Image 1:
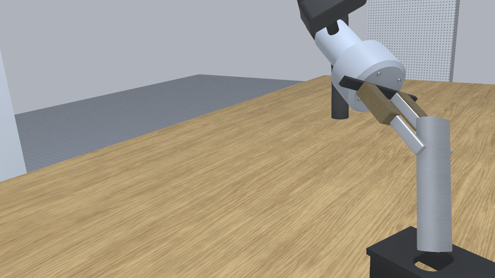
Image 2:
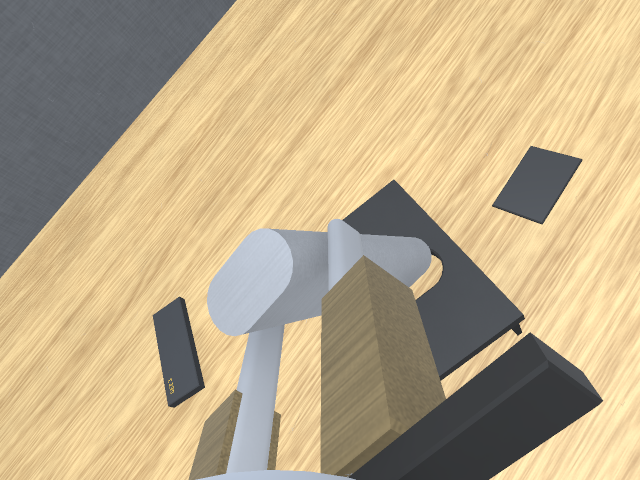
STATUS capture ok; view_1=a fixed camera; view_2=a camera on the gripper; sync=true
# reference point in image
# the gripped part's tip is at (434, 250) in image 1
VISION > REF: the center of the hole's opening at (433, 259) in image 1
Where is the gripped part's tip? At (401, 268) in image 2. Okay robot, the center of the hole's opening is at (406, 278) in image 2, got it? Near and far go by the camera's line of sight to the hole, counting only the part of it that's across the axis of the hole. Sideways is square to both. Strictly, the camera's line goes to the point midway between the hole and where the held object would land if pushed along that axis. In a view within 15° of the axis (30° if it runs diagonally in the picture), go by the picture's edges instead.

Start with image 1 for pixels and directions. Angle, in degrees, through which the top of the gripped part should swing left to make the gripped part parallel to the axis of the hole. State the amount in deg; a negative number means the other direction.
-5
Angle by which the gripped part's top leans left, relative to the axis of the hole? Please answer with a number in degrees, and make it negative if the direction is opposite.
5
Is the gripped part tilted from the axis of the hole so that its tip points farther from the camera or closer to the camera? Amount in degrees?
25 deg closer
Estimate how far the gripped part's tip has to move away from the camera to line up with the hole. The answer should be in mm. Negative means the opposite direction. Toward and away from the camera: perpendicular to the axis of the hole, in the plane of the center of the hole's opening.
1.7
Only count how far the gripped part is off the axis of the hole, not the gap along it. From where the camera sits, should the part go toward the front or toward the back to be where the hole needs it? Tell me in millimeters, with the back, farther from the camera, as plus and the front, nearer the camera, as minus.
+1.7 mm
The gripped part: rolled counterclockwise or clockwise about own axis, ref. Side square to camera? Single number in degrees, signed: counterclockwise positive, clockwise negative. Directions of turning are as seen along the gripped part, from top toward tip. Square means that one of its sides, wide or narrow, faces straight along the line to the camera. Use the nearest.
-32
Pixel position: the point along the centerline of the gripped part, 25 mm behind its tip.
(434, 223)
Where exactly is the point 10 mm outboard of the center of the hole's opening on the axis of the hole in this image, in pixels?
(434, 250)
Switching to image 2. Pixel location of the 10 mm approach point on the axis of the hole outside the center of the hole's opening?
(400, 271)
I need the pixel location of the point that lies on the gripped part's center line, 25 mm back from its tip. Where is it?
(381, 269)
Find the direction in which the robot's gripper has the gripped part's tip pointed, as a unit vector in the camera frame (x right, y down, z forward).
[0.52, 0.02, 0.86]
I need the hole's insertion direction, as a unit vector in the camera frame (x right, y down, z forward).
[0.44, 0.46, 0.77]
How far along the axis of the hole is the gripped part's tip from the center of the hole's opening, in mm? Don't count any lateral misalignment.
10.7 mm
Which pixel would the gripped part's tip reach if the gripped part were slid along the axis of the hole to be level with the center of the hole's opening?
(407, 276)
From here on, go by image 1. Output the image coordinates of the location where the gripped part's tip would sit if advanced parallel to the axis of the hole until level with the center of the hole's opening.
(433, 260)
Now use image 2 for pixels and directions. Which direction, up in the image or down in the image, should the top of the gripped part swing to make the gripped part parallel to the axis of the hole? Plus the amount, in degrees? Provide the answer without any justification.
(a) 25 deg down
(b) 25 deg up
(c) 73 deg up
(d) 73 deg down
b
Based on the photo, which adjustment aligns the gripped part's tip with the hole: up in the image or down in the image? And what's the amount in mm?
1.6 mm down
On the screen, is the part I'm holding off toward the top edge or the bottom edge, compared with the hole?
top
